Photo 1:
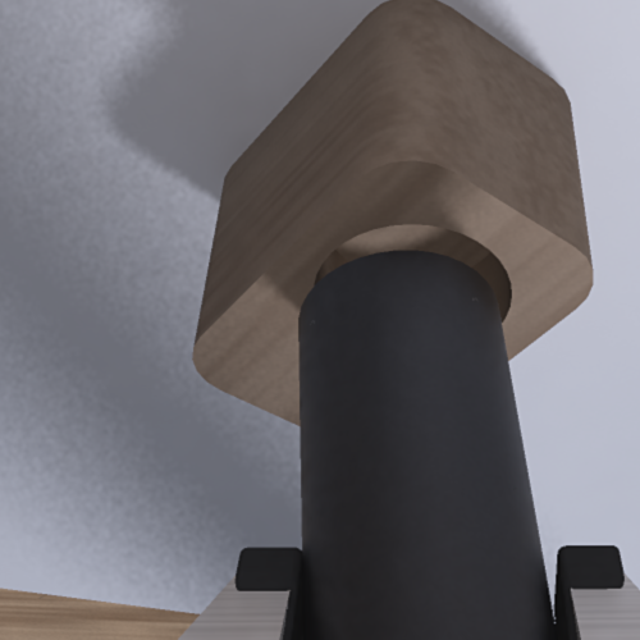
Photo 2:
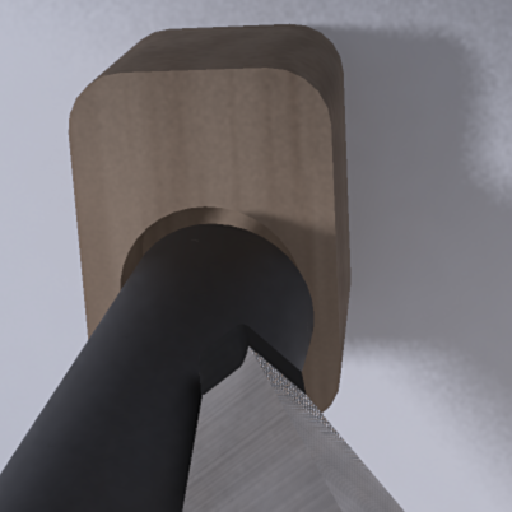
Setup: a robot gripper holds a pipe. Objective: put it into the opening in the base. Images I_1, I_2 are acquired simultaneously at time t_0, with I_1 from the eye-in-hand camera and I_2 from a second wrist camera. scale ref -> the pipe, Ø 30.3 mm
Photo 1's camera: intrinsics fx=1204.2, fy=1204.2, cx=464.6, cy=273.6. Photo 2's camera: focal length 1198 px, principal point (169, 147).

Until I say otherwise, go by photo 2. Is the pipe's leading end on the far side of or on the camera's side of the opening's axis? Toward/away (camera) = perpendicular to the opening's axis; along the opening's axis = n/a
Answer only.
Camera's side

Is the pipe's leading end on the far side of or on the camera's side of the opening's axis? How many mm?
Camera's side, 1 mm

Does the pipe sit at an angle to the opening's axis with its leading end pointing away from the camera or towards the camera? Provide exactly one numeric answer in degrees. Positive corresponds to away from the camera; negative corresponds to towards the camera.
-5

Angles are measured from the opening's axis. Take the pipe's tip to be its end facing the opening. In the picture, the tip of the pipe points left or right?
right

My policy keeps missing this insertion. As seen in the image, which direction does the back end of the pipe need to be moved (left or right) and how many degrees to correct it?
Right, 2 degrees
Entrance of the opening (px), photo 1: (412, 297)
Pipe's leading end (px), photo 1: (399, 322)
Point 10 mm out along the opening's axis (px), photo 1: (412, 345)
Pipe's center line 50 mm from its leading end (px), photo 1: (428, 624)
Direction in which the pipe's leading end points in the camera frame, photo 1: [-0.11, -0.70, 0.70]
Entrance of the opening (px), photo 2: (210, 295)
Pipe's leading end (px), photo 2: (219, 311)
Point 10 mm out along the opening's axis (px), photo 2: (201, 319)
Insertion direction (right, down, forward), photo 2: [0.18, -0.26, 0.95]
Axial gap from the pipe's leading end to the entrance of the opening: 7 mm
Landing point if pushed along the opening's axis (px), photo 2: (225, 295)
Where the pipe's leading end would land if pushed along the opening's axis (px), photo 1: (400, 290)

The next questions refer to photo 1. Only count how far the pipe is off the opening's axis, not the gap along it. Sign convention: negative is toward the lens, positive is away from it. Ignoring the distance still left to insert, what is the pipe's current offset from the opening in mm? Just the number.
-2

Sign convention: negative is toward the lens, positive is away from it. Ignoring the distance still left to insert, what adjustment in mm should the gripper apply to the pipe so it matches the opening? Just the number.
2
